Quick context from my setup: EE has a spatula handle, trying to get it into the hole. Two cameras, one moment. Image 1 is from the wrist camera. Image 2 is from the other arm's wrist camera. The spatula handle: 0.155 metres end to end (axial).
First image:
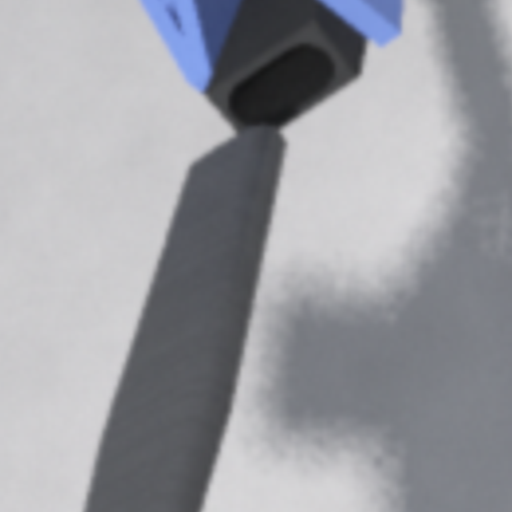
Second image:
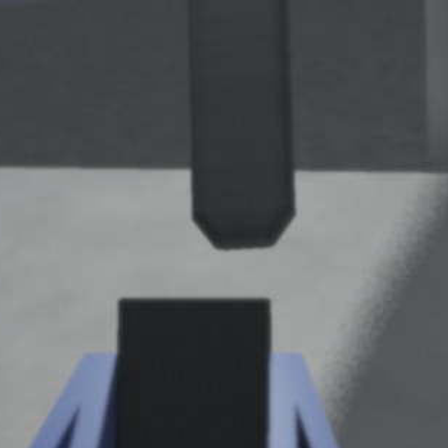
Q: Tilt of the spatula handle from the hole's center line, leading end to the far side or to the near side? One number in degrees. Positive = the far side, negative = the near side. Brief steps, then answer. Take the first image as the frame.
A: Leading end at [240, 146]
50 mm back along its center line: [178, 377]
If it were straight, that would be at [162, 380]
The difference has a component of 7.4 px to the near side
At about 8.17 px/mm, that's 7.4 / 8.17 = 0.9 mm
Its rear end leans asin(0.9 / 50) = 1° that way, so its leading end points to the far side
So: 1
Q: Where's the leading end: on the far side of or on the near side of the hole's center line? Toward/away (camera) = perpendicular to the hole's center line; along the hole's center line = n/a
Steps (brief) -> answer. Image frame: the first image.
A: The first image: leading end at [240, 146], hole at [281, 86]
The second image: leading end at [244, 244], hole at [199, 308]
Let g be the gap along the axis, d the offset away from the first image's camera, and s the offset to the right in the first image
s ≈ -2.8 mm
In the first image it looks 9.0 mm out along the axis: 0.46 g + 0.89 d + 0.01 s = 9.0
In the second image it looks 8.8 mm out along the axis: 0.96 g - 0.14 d - 0.24 s = 8.8
Solving: g = 9.2 mm, d = 5.4 mm
So: far side
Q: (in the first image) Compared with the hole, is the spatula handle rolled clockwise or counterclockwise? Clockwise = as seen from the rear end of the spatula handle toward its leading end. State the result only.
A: clockwise
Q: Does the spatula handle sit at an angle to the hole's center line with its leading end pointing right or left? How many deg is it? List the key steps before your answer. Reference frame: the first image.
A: Leading end at [240, 146]
50 mm back along its center line: [178, 377]
If it were straight, that would be at [162, 380]
The difference has a component of 14.9 px right
At about 9.81 px/mm, that's 14.9 / 9.81 = 1.5 mm
Its rear end leans asin(1.5 / 50) = 2° that way, so its leading end points left
So: left, 2°
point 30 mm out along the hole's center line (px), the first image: [247, 198]
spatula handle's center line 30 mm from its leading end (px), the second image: [238, 42]
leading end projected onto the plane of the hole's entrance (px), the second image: [244, 310]
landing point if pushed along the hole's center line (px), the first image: [251, 113]
